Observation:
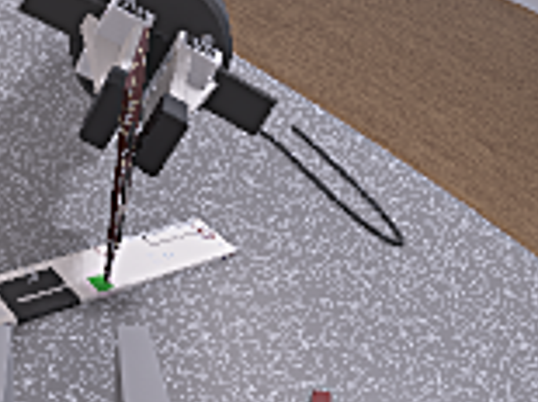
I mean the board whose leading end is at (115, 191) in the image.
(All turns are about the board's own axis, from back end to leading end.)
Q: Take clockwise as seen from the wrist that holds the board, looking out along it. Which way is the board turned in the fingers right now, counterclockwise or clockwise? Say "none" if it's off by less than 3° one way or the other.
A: clockwise
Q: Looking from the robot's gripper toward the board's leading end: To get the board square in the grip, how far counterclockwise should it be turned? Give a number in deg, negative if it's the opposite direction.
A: 22
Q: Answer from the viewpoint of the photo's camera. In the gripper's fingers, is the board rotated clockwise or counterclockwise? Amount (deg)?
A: 22° counterclockwise
